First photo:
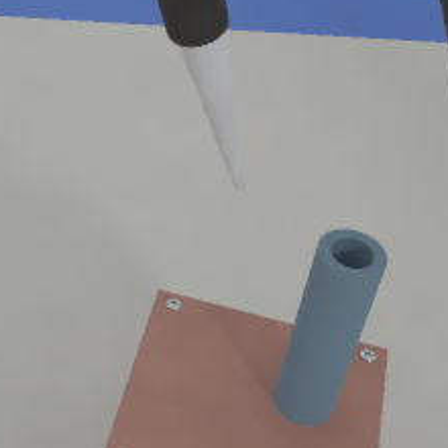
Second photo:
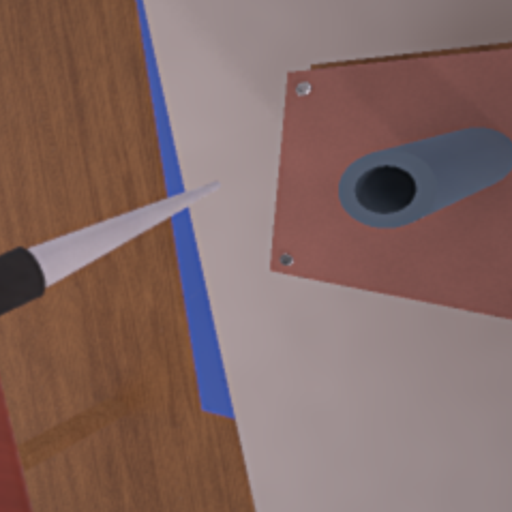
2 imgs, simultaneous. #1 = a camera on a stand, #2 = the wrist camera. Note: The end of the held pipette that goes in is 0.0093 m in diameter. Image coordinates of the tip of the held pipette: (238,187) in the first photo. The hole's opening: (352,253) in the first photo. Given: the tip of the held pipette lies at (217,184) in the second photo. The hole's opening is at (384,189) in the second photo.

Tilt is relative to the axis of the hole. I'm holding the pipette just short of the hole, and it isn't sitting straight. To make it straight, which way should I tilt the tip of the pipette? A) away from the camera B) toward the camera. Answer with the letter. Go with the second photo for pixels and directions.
A
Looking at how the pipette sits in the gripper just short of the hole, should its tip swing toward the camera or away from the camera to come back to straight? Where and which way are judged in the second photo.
Its tip should swing 20° away from the camera.
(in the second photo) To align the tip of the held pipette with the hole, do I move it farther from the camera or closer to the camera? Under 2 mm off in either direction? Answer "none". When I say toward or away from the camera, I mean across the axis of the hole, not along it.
Closer
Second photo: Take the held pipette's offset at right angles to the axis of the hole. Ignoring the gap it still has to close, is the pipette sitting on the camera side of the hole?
No
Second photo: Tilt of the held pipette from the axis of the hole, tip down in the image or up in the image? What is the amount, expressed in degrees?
8 degrees up
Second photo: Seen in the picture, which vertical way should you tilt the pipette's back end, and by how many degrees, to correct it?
Up, 8°
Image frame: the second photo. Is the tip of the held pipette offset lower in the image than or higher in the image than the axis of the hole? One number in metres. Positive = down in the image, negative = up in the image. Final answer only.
-0.0110
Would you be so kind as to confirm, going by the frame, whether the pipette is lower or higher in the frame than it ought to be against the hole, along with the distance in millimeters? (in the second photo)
Higher, 11.0 mm
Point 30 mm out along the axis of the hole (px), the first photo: (386,150)
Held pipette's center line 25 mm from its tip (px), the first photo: (220,114)
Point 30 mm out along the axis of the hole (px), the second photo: (313,215)
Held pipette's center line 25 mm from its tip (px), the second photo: (129,225)
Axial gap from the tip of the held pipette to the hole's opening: 0.0106 m
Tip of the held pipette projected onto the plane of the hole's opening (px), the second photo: (242,178)
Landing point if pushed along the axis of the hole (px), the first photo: (231,221)
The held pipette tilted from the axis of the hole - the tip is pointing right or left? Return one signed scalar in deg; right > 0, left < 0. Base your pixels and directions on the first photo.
14
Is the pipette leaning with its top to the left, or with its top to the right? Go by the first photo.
Top to the left
